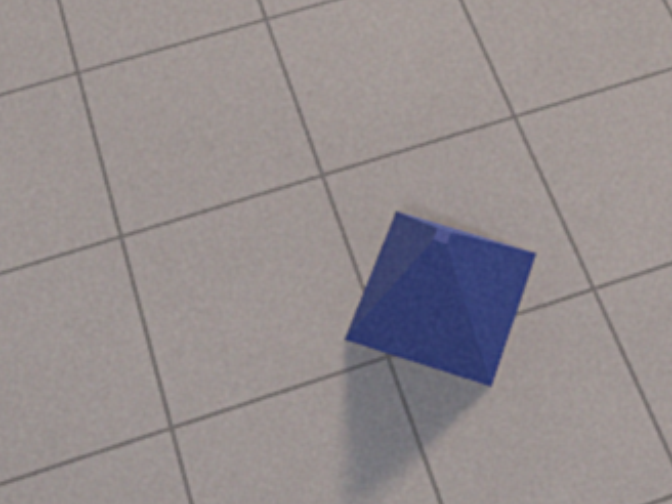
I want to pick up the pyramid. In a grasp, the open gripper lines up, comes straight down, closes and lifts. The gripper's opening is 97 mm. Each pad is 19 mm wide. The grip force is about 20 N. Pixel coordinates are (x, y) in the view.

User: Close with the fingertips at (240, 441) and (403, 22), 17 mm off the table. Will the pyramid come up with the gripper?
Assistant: No.
